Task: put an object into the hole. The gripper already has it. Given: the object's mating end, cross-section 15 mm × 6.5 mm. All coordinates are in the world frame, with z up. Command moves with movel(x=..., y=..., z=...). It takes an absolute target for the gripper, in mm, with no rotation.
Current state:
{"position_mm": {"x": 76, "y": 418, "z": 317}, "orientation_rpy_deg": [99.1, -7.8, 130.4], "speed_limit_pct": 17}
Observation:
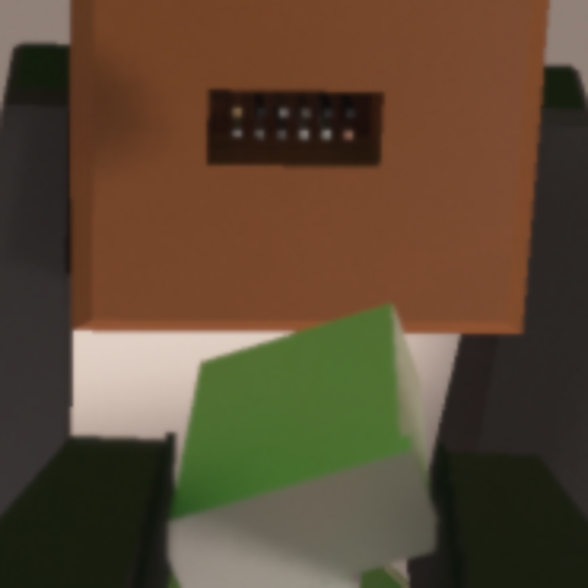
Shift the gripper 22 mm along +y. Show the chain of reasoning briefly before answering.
Now at {"x": 76, "y": 418, "z": 317}
Move by {"x": 0, "y": 22, "z": 0}
x: 76 + 0 = 76
y: 418 + 22 = 440
z: 317 + 0 = 317
Answer: movel(x=76, y=440, z=317)
